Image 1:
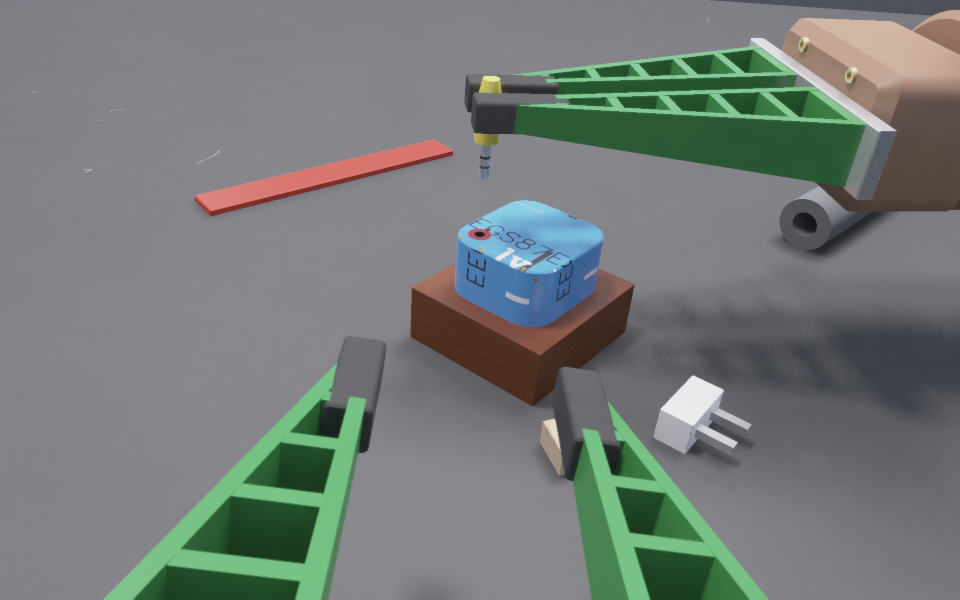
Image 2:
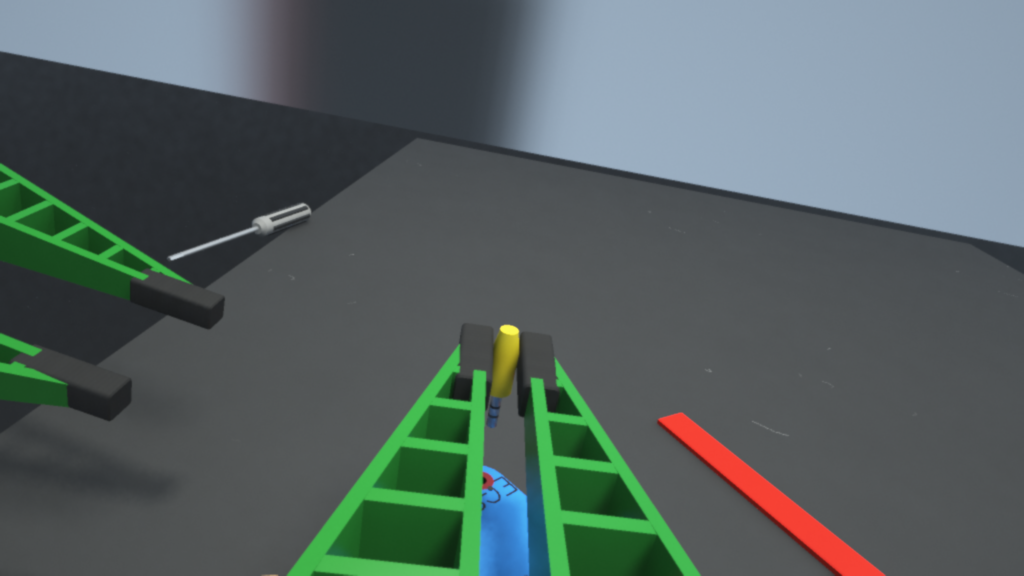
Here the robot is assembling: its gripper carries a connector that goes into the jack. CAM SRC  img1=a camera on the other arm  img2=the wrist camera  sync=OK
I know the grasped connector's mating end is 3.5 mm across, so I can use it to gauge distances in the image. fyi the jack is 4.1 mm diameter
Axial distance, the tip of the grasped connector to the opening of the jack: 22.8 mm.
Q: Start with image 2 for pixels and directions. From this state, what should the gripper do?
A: It's lined up and straight, so push it straight in.
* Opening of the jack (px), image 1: (479, 234)
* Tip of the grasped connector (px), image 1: (483, 177)
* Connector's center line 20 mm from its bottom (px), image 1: (487, 124)
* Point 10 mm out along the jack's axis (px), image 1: (481, 210)
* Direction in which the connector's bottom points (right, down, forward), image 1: [-0.07, 0.83, 0.55]
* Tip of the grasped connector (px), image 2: (491, 425)
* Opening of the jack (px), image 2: (480, 480)
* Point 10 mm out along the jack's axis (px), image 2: (485, 457)
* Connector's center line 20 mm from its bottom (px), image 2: (501, 374)
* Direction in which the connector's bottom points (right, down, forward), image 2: [-0.17, 0.90, 0.40]
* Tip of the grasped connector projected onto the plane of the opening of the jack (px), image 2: (481, 479)
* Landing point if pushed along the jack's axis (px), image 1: (479, 234)
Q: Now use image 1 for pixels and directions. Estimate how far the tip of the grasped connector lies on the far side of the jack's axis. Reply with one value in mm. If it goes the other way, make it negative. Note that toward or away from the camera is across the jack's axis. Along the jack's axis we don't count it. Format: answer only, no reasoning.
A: 0
